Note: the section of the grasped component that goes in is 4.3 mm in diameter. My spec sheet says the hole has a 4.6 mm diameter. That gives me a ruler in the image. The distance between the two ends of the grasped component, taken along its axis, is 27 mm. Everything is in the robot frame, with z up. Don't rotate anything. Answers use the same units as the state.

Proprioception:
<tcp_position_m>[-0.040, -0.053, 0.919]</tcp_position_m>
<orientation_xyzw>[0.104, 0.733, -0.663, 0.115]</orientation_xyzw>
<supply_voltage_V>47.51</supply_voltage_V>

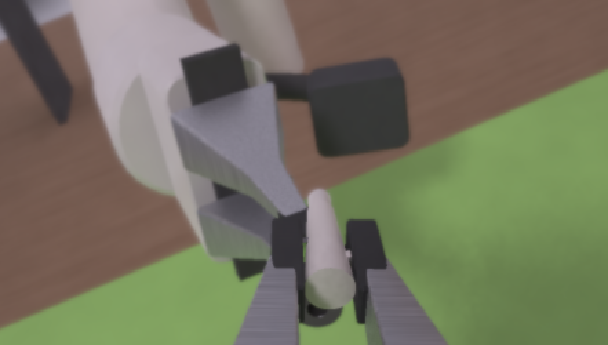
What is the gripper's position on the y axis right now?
-0.053
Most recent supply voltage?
47.51 V
